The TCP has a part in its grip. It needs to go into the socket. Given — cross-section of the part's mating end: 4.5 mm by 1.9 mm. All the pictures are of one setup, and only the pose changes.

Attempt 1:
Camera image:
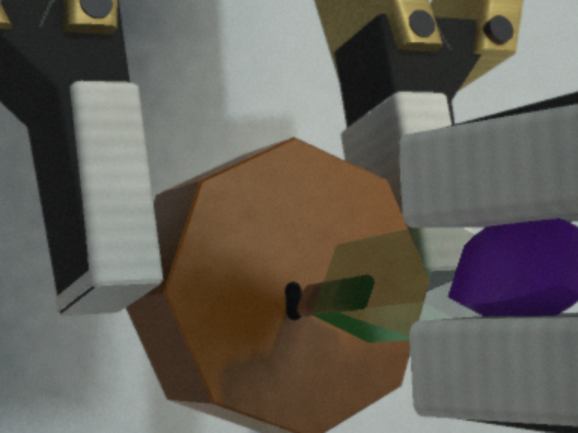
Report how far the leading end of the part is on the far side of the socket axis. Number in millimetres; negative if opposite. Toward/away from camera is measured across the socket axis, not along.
1
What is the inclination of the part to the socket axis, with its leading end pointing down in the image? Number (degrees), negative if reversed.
2
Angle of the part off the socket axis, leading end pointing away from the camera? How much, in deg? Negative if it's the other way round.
0
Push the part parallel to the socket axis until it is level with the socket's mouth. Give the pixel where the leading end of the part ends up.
(300, 301)
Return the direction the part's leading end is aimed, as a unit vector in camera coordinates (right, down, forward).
[-0.43, 0.13, 0.89]
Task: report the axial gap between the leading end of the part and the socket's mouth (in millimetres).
2 mm

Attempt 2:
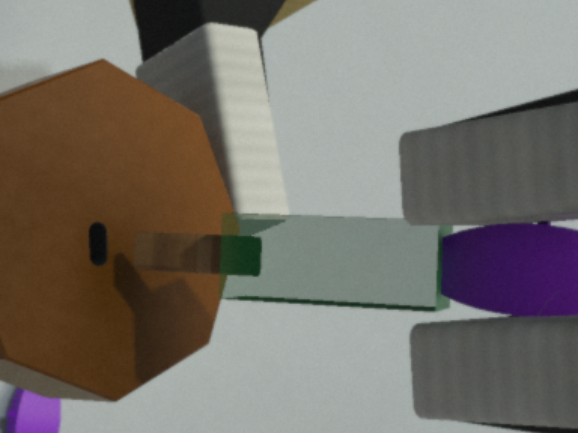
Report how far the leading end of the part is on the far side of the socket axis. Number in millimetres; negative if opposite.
3
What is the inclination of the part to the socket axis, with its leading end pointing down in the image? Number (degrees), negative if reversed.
-8
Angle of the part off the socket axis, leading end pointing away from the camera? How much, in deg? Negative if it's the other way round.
-29
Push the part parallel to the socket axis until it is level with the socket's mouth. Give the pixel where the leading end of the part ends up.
(118, 252)
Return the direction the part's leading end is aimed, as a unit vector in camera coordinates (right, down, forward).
[-0.94, -0.03, 0.33]
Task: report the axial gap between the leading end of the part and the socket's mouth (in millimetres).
4 mm

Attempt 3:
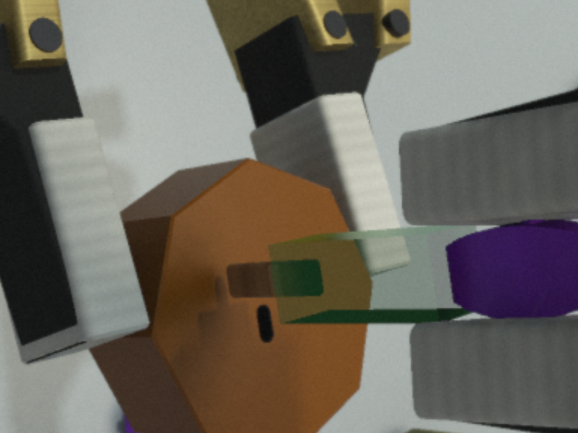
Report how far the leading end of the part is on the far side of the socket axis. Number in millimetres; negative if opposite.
-8
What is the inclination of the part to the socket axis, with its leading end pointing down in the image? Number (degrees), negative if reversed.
-1
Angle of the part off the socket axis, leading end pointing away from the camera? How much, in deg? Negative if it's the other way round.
-2
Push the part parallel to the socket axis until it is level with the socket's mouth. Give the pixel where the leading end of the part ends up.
(220, 281)
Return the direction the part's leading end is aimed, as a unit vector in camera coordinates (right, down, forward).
[-0.68, 0.07, 0.73]
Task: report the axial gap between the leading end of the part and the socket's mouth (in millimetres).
3 mm

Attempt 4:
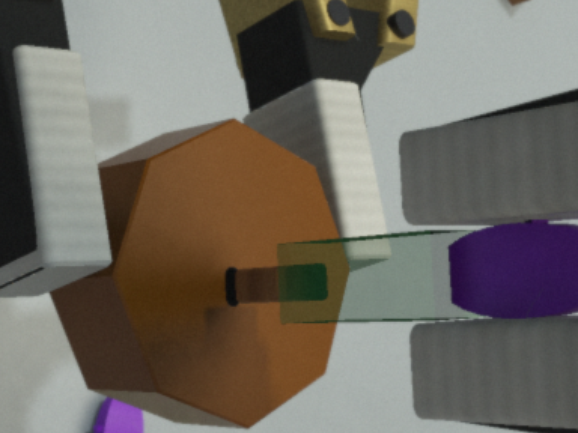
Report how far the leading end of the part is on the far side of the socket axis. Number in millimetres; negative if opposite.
0
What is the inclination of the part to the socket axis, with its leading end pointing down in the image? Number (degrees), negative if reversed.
0
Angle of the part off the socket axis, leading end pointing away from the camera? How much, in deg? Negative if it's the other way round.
0
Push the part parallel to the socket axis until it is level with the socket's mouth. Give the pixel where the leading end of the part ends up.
(232, 286)
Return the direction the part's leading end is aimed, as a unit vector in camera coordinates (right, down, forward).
[-0.65, 0.08, 0.75]
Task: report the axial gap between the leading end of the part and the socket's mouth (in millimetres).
2 mm

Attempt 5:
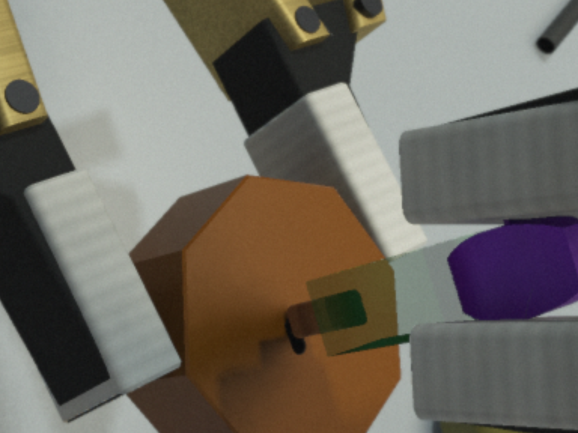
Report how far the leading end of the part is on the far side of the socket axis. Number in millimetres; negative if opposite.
0
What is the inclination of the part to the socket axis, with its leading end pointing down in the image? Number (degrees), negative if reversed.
2
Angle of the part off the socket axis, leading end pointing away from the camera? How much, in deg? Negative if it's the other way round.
10
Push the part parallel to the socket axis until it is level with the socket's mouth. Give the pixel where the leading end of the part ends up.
(290, 322)
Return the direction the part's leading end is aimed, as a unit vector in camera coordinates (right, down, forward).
[-0.47, 0.19, 0.86]
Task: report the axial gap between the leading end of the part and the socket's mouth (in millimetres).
1 mm
